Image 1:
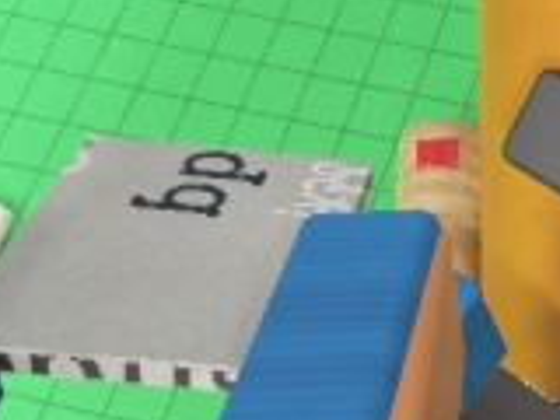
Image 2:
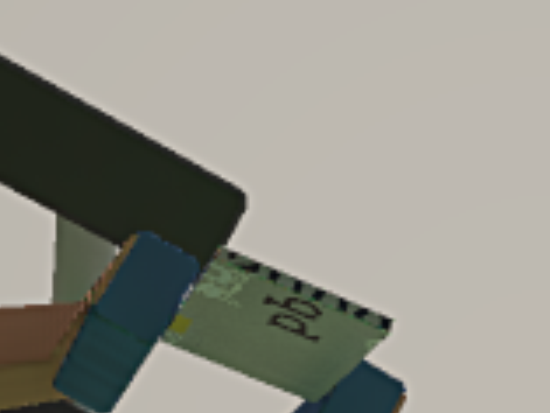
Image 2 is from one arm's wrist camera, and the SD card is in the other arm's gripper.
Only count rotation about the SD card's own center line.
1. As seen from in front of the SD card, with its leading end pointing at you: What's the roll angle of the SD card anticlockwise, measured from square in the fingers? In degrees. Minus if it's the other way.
9
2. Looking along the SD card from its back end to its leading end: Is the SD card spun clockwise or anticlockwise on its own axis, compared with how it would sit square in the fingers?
Clockwise
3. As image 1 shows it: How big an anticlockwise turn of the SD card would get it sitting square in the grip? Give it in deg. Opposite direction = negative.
9
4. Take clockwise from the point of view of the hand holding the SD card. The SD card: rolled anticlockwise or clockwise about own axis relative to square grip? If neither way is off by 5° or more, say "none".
Clockwise
